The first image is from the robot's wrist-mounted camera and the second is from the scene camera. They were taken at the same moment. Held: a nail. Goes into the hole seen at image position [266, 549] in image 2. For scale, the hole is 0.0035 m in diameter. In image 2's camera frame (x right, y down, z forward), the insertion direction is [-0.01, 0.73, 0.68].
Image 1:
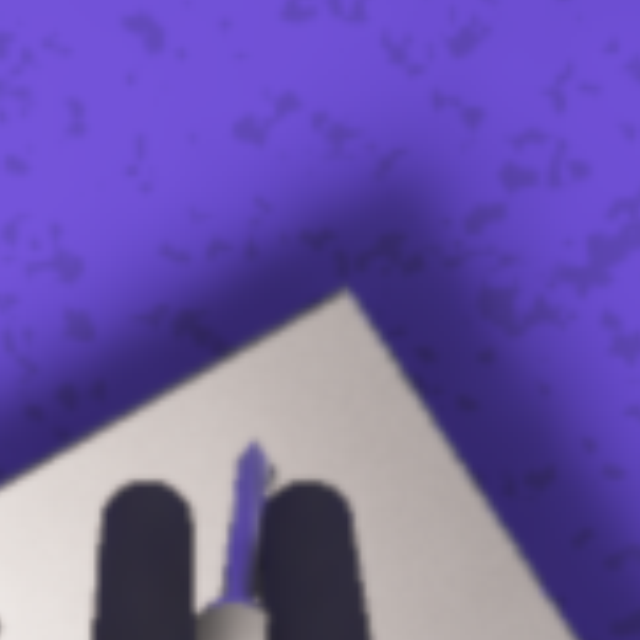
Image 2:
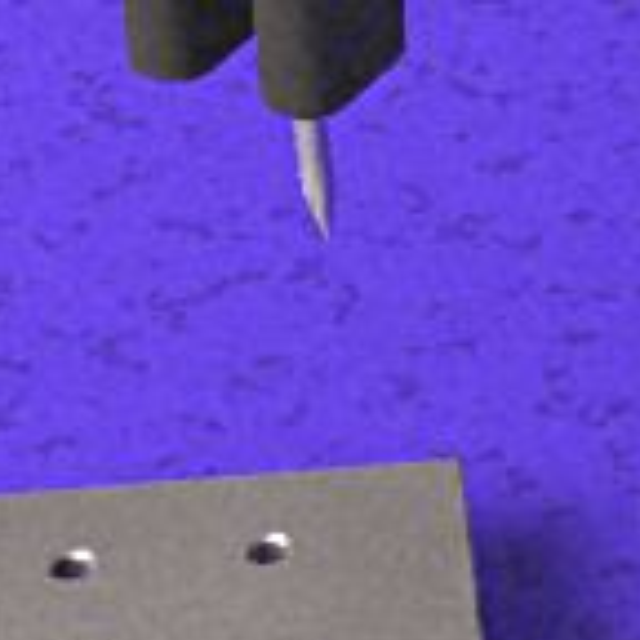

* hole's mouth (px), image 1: (257, 474)
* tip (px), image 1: (255, 441)
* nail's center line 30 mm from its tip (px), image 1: (235, 629)
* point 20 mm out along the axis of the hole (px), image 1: (255, 578)
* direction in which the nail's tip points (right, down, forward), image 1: [0.08, -0.37, 0.93]
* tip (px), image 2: (327, 236)
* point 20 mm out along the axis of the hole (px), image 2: (239, 350)
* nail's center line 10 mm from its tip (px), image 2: (310, 129)
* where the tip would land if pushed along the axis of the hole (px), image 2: (352, 460)
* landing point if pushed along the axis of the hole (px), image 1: (257, 334)
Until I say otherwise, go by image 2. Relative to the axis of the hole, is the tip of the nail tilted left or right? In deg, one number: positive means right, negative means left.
1.9
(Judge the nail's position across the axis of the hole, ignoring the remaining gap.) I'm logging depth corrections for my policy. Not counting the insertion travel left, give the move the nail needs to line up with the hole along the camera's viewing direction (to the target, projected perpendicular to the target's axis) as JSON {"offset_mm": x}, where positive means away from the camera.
{"offset_mm": -12.5}
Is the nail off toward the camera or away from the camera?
away from the camera
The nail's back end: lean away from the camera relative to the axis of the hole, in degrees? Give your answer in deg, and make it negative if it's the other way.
1.3
